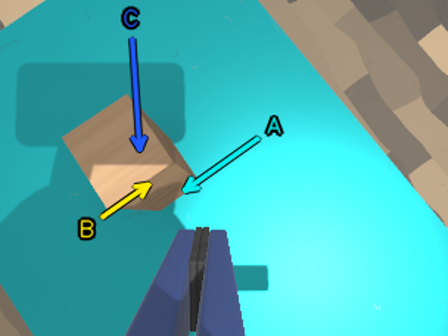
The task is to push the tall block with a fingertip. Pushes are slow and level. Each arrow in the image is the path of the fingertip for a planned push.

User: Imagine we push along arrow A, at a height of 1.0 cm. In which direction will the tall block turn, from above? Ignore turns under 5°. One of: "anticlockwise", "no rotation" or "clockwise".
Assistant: clockwise
